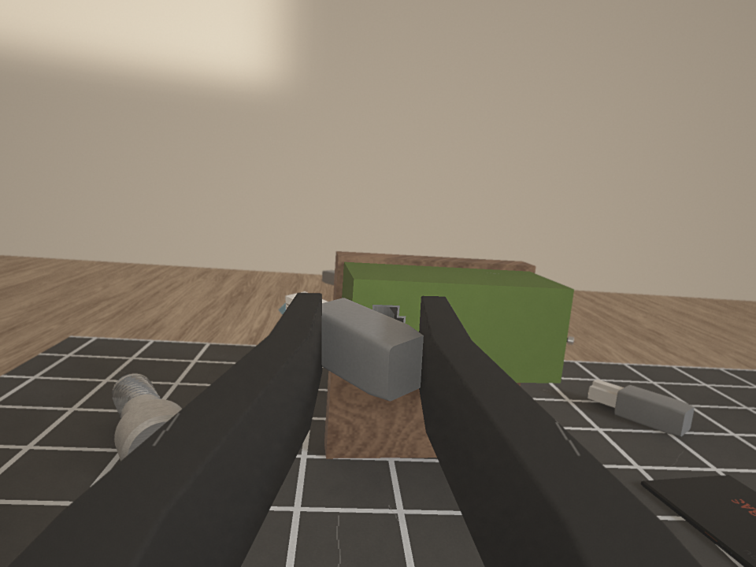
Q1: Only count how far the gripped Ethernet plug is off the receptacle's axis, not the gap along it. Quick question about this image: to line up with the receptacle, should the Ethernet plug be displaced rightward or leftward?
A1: It should be displaced rightward.

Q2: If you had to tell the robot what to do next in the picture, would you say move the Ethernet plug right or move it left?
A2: I'd say move it right.

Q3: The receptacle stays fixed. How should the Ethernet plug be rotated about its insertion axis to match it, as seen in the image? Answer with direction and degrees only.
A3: clockwise 6 degrees

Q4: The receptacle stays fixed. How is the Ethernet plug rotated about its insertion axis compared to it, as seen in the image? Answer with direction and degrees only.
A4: counterclockwise 6 degrees

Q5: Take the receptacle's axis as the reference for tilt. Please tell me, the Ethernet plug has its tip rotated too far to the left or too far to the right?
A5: Too far to the left.

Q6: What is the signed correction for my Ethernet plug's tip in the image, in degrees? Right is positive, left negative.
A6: 30°

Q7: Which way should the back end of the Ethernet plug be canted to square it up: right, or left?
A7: It should be canted left.

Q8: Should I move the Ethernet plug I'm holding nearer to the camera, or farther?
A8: I should move it farther.

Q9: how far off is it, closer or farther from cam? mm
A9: closer, 13.6 mm

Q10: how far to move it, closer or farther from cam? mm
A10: farther, 13.6 mm

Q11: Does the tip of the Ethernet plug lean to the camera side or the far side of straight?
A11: It leans to the camera side, by 17°.

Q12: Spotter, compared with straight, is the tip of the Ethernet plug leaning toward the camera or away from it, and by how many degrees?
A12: Toward the camera, 17°
